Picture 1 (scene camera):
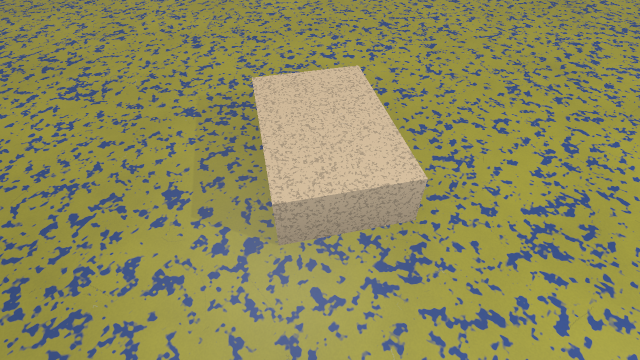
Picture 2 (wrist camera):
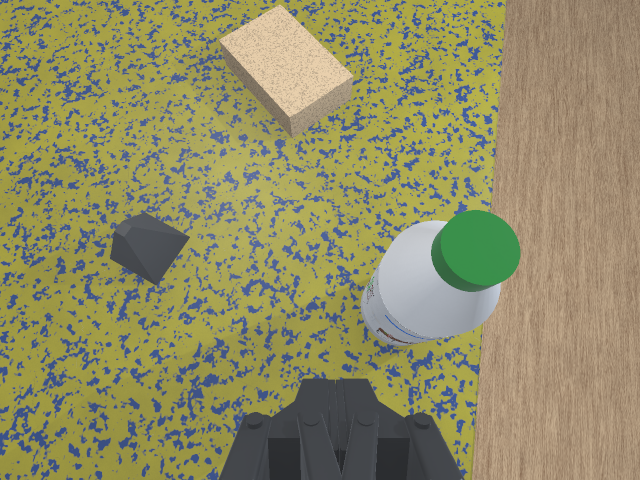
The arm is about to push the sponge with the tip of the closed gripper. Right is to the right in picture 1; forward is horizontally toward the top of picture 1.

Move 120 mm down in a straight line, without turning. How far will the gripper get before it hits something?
All the way
